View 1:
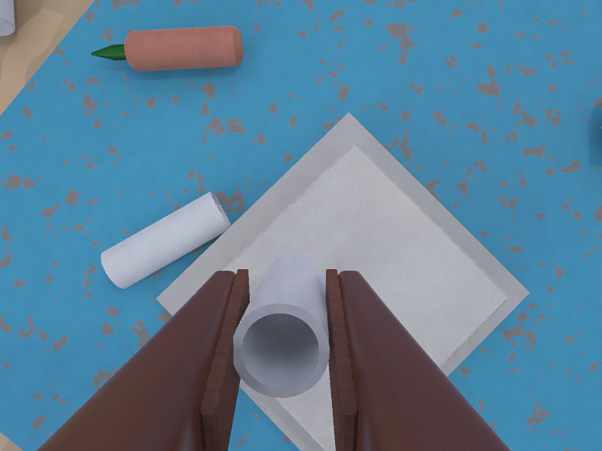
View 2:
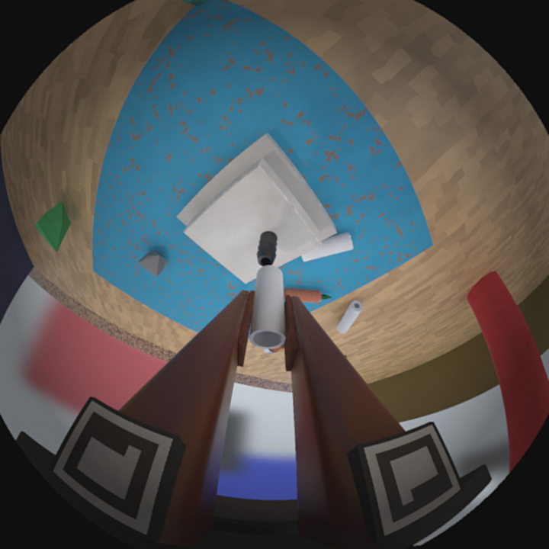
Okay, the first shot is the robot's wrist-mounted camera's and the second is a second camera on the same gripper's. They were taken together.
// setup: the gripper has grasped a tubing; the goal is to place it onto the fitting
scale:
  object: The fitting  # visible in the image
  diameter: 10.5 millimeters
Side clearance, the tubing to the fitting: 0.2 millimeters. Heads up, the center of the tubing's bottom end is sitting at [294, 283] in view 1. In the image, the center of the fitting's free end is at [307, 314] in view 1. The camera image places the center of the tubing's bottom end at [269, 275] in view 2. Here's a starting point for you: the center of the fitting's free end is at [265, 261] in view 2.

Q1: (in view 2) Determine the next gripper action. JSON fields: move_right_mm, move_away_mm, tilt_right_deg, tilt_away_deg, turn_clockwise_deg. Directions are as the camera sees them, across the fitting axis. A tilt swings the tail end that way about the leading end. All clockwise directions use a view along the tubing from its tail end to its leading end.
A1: {"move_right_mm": -2.9, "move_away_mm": -7.2, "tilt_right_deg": -2, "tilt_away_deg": 10, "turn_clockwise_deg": 0}
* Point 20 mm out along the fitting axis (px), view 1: [308, 328]
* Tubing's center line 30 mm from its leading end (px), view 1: [285, 328]
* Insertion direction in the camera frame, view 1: [0.00, 0.06, 1.00]
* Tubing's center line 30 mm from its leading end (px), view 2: [268, 320]
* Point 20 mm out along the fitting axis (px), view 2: [261, 292]
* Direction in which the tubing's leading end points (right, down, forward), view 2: [0.00, -0.60, 0.80]
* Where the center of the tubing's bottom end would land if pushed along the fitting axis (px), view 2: [270, 271]
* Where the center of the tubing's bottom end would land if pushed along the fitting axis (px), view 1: [294, 282]
